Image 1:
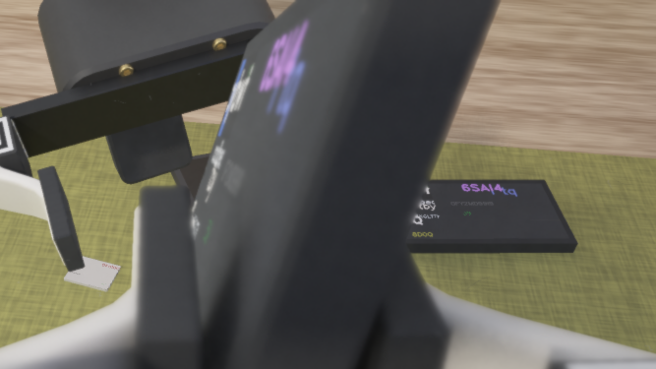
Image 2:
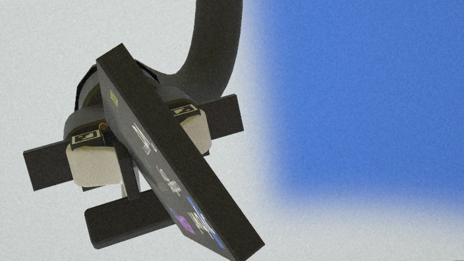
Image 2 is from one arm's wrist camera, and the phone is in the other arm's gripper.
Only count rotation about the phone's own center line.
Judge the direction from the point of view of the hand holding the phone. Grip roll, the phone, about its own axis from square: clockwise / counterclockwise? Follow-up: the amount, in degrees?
19° clockwise
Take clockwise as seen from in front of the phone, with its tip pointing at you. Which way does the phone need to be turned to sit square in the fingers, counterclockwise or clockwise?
Clockwise
